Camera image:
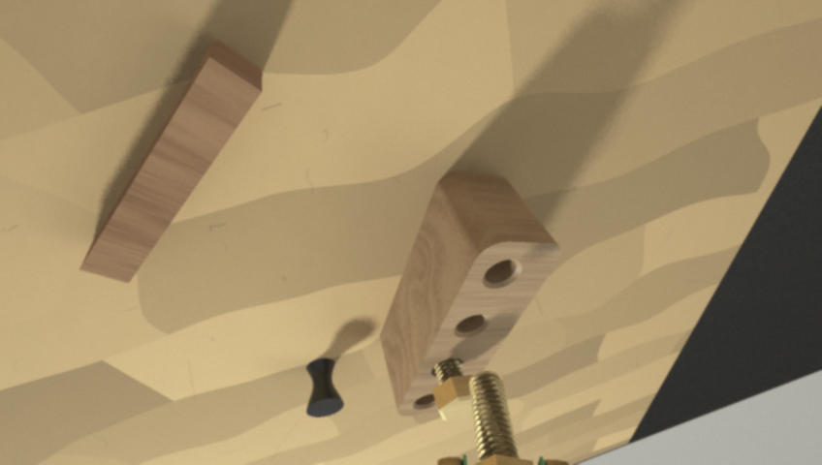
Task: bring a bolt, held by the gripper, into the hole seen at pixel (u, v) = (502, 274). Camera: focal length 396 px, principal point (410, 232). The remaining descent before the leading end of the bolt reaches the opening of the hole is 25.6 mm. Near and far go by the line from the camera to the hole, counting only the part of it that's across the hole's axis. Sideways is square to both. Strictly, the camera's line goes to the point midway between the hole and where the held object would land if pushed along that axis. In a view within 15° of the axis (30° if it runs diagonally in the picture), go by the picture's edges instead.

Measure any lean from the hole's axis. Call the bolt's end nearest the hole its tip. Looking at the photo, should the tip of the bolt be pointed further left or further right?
It should be pointed further left.
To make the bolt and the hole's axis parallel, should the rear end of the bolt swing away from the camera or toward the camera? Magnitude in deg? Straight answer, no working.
away, 17°
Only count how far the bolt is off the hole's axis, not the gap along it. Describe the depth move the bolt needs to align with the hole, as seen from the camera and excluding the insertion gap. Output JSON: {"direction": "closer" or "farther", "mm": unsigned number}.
{"direction": "closer", "mm": 17}
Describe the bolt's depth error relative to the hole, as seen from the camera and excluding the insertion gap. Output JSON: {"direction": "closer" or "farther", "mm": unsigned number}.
{"direction": "farther", "mm": 17}
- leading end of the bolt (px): (485, 381)
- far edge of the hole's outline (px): (505, 283)
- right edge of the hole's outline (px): (518, 267)
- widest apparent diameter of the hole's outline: 35 px
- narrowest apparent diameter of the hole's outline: 20 px
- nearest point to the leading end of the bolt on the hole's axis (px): (536, 333)
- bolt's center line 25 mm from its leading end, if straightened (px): (518, 456)
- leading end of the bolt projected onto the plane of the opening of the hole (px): (460, 322)
